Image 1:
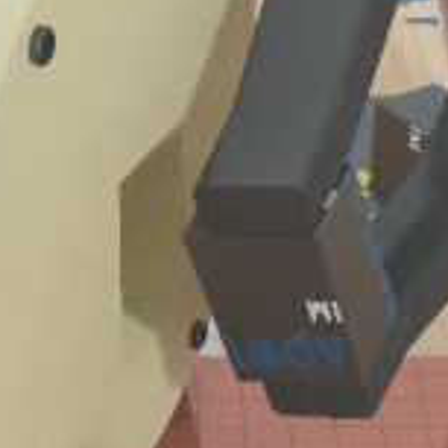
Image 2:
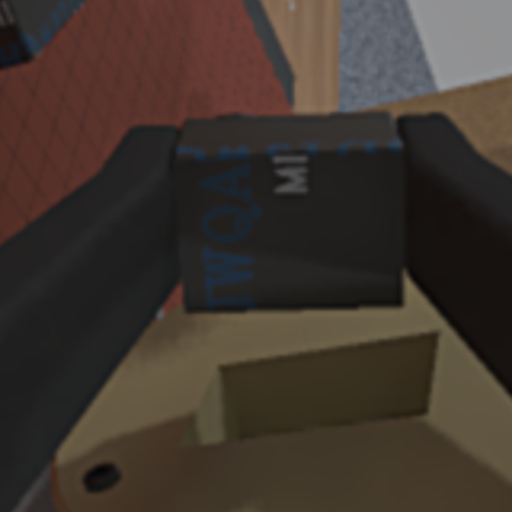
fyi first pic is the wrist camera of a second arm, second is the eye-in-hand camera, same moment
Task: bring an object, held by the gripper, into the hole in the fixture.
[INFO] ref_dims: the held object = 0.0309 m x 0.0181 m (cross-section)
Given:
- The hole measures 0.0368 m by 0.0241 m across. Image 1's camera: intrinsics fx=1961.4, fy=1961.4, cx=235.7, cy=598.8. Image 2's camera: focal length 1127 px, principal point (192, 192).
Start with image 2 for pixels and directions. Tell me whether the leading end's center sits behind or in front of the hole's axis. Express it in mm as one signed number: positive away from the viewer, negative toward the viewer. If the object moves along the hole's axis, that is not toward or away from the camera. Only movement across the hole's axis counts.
2.9

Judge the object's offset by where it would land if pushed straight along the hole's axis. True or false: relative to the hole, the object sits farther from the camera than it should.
True

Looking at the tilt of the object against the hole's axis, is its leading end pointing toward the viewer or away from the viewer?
Away

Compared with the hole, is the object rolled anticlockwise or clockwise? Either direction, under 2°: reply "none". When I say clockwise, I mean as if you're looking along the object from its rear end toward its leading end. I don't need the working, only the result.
Anticlockwise

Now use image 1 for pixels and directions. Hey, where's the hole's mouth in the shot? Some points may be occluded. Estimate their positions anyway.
(151, 248)

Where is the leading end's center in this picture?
(227, 274)

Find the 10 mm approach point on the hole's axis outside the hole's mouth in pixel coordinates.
(205, 262)

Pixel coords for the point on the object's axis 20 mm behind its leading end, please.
(338, 275)

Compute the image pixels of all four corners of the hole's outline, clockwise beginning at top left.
(181, 118), (180, 306), (122, 376), (118, 183)

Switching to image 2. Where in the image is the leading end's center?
(292, 285)

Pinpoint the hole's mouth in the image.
(312, 387)

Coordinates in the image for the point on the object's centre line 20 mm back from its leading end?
(287, 157)

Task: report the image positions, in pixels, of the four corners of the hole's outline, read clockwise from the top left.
(218, 365), (440, 330), (428, 414), (177, 447)

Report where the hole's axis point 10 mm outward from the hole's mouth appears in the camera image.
(293, 328)

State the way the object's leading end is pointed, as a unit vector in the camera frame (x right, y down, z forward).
[0.07, 0.94, 0.35]

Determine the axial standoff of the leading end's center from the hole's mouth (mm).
15.4 mm

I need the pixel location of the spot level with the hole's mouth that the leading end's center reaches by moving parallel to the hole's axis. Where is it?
(320, 375)

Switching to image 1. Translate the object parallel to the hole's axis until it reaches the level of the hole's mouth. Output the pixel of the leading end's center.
(143, 253)

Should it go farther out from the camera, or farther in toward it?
Farther out from the camera, 3.2 mm.
